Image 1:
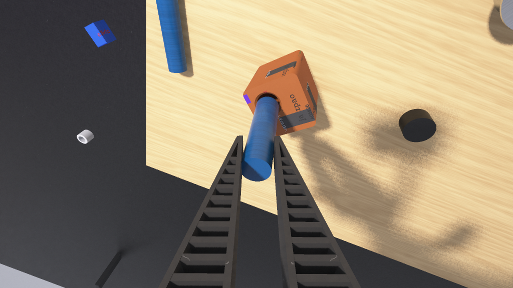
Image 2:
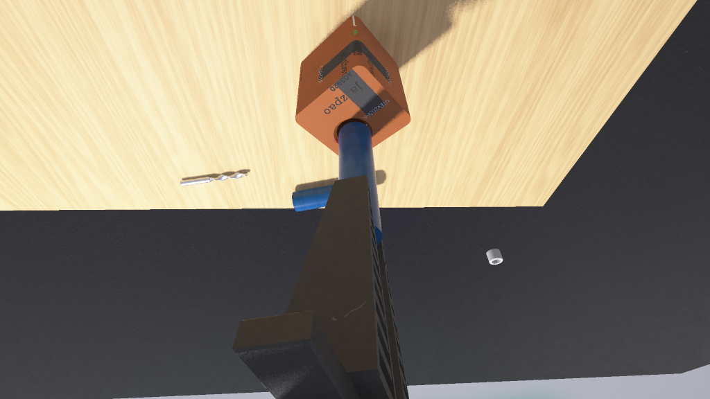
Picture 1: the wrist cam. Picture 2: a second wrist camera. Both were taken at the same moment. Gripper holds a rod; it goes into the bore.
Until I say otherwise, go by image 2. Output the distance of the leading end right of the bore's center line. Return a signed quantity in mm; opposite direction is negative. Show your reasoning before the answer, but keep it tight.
Leading end at (355, 135), bore at (353, 134)
Gap along the axis ≈ 2.1 mm
Pushed straight in, it lands at (354, 133)
Its miss has a component of 1.7 px right
Scale that way ≈ 1.54 px/mm
Offset = 1.7 / 1.54 = 1.1 mm
So: 1.1
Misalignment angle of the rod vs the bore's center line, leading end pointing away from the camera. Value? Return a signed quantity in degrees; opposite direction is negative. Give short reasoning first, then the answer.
If it were straight, the rod would be seen about 40° from end-on
It's seen about 34° from end-on
Its back end leans 40 - 34 = 6° towards the camera, so its leading end points away from the camera
So: 6
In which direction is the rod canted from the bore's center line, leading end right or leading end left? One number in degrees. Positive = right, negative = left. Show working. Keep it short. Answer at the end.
Leading end at (355, 135)
30 mm back along its center line: (356, 165)
If it were straight, that would be at (357, 168)
The difference has a component of 0.8 px left
At about 1.7 px/mm, that's 0.8 / 1.7 = 0.5 mm
Its back end leans asin(0.5 / 30) = 1° that way, so its leading end points right
So: 1
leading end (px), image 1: (267, 107)
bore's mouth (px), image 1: (267, 104)
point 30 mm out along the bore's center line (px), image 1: (261, 121)
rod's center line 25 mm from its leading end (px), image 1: (264, 121)
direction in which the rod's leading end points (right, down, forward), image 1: [0.13, -0.61, 0.78]
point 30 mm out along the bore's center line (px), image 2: (355, 166)
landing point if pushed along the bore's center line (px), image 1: (267, 105)
